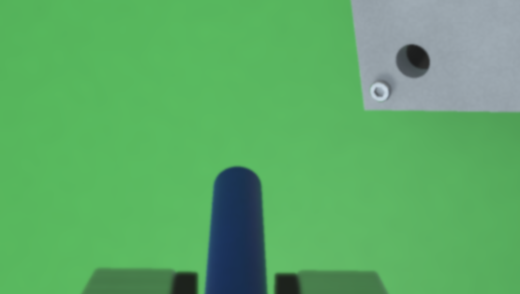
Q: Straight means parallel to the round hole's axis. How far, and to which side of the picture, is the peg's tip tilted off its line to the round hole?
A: 31.5° to the left
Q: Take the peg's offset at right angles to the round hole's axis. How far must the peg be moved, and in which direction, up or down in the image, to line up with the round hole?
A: 4 mm down
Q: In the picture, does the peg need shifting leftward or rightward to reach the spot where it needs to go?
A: It needs shifting leftward.
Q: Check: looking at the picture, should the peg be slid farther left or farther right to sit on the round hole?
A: Farther left
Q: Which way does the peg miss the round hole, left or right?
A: right
